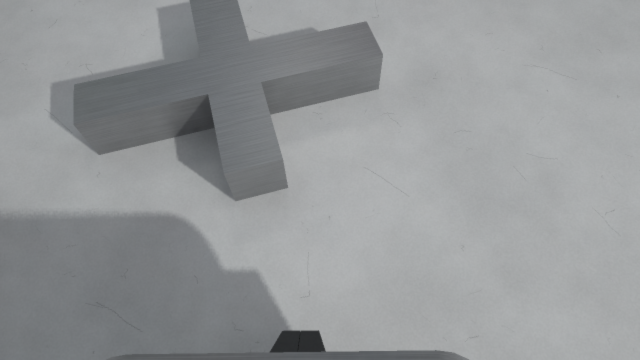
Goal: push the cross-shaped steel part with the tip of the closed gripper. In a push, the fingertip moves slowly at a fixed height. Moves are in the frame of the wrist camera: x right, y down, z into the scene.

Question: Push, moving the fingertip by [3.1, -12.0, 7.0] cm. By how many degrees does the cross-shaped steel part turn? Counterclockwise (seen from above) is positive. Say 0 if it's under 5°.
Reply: 16

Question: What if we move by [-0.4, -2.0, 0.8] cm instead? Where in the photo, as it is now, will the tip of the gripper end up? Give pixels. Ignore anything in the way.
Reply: [289, 271]
